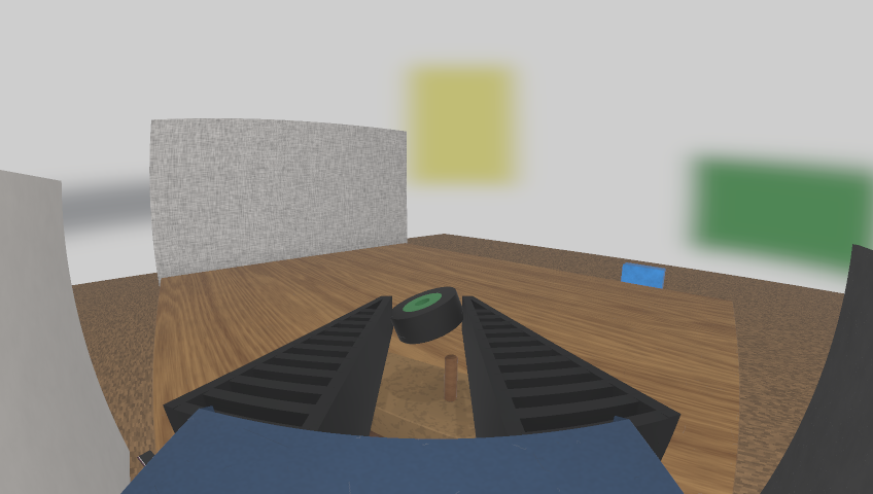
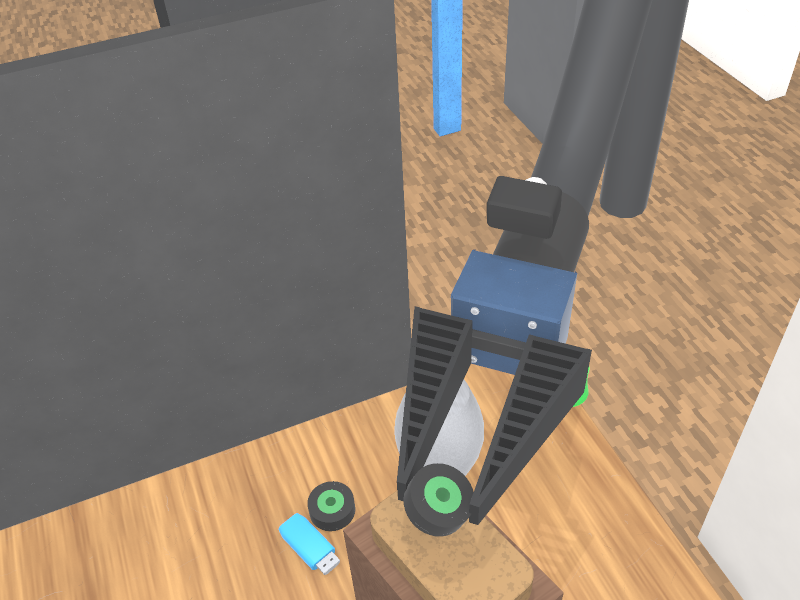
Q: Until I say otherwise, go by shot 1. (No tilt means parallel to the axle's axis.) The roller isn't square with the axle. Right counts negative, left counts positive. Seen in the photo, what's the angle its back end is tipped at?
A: 20°
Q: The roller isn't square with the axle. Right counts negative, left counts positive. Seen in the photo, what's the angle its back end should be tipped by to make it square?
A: -20°
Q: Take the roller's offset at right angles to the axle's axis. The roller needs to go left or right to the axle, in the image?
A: Right
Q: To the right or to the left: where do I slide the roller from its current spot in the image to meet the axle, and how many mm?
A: To the right, 9.1 mm
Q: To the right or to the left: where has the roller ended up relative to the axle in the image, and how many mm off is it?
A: To the left, 9.1 mm
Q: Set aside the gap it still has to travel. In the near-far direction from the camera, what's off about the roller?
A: It's too far from the camera.
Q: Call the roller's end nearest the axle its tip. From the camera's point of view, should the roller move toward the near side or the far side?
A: Toward the near side.
